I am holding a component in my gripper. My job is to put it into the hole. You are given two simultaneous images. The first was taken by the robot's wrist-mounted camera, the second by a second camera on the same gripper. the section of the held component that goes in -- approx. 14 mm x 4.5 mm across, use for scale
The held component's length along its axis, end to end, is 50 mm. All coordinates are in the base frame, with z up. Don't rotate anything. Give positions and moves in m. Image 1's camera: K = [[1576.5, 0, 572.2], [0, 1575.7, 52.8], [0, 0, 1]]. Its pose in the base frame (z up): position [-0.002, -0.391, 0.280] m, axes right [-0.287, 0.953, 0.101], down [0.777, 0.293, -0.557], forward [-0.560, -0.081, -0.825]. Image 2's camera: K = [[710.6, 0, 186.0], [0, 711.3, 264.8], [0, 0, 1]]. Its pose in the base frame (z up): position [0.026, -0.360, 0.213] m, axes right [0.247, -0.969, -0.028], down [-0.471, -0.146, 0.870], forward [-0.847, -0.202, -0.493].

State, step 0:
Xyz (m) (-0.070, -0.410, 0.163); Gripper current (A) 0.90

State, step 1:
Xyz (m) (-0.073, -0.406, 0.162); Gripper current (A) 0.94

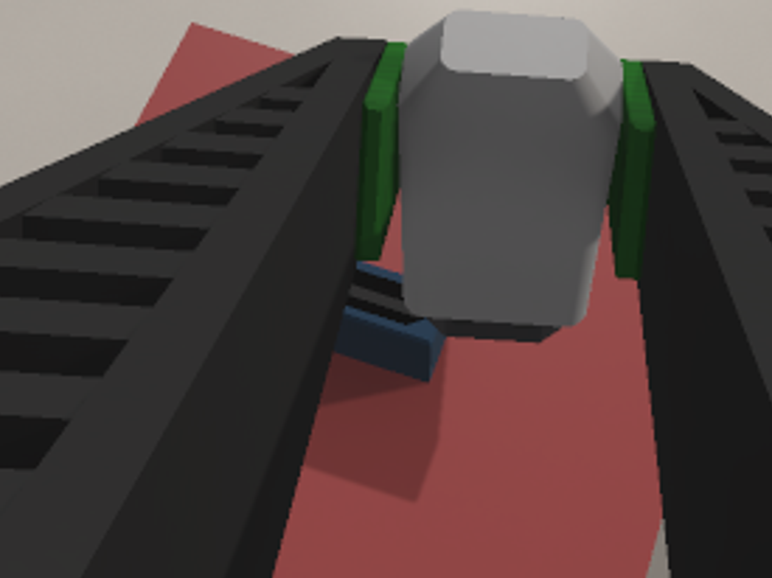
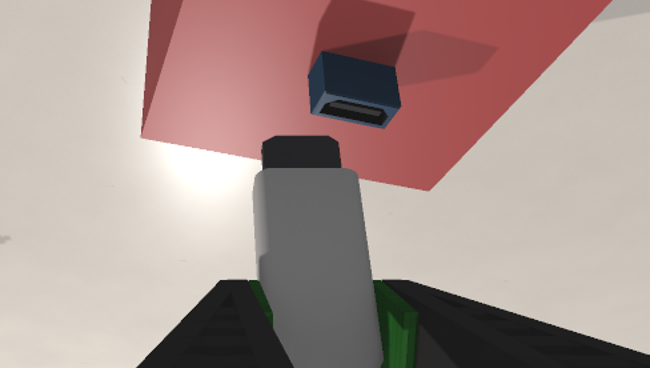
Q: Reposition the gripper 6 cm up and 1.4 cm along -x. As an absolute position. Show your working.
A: Now at (-0.073, -0.406, 0.162)
Move by (-0.014, 0.000, 0.060)
x: -0.073 - 0.014 = -0.087
y: -0.406 + 0.000 = -0.406
z: 0.162 + 0.060 = 0.222
Final answer: (-0.087, -0.406, 0.222)
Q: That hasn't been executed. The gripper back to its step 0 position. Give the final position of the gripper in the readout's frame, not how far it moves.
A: (-0.070, -0.410, 0.163)
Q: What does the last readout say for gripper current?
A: 0.94 A
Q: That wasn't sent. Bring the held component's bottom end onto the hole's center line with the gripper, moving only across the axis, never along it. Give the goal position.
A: (-0.079, -0.422, 0.162)
